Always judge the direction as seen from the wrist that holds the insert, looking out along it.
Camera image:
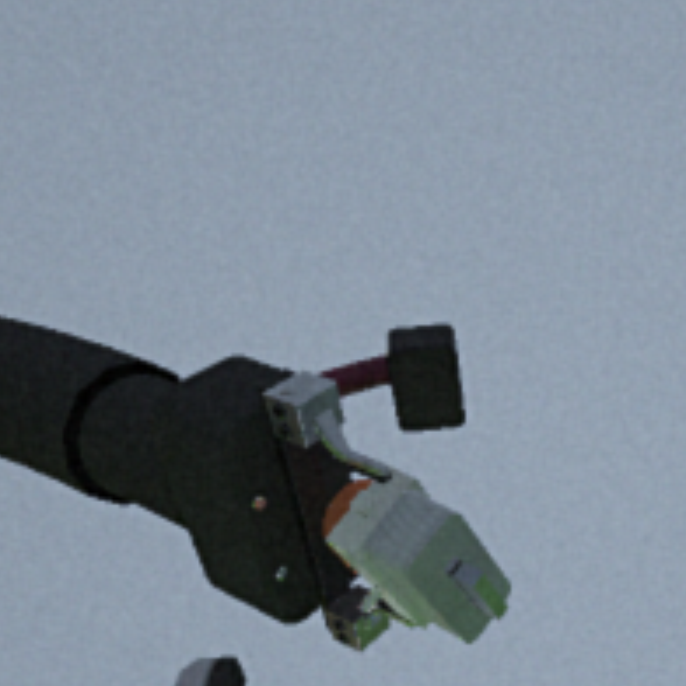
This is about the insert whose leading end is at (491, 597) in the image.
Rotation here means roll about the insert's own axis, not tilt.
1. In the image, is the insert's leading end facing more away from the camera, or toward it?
Toward

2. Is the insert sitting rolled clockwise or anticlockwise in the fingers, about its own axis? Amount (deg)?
23° clockwise
